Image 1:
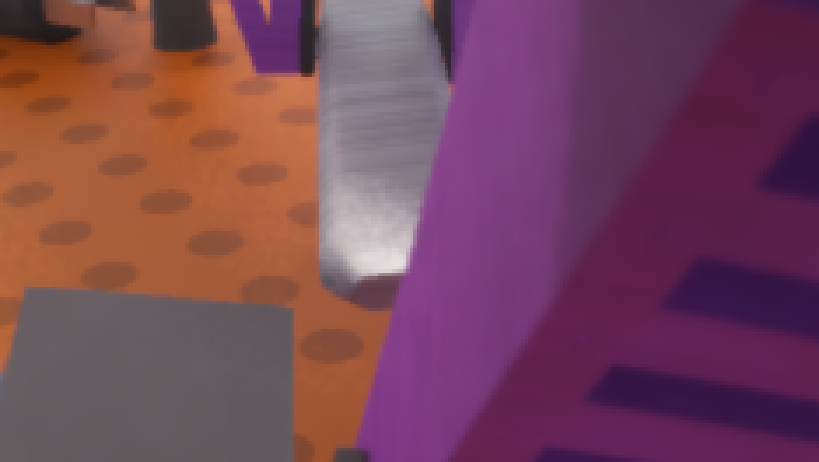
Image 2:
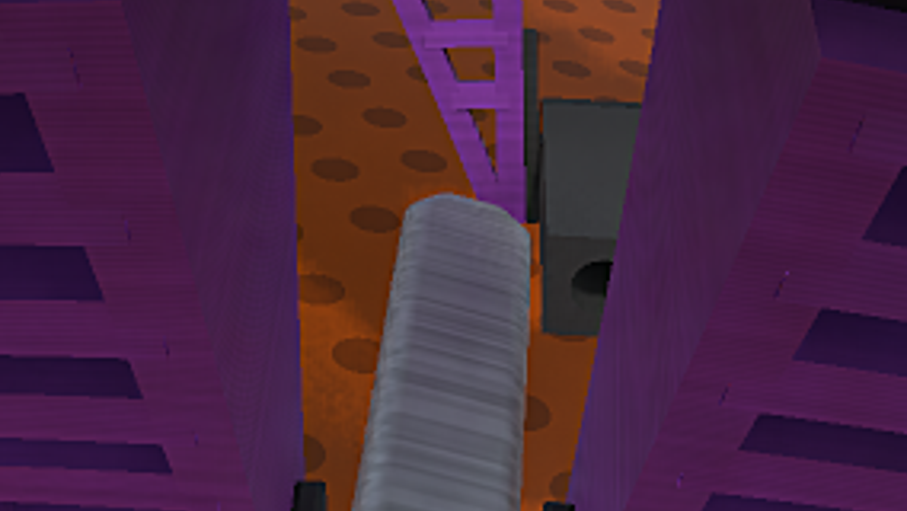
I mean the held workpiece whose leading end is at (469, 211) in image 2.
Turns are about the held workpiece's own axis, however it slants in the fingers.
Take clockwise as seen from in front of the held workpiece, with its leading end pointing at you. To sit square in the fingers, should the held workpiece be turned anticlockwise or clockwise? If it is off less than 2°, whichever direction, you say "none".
clockwise
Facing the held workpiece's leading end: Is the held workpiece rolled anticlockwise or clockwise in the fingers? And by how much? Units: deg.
anticlockwise, 12°
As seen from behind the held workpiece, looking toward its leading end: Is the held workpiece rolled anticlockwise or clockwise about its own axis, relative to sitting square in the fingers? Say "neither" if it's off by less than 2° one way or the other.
clockwise
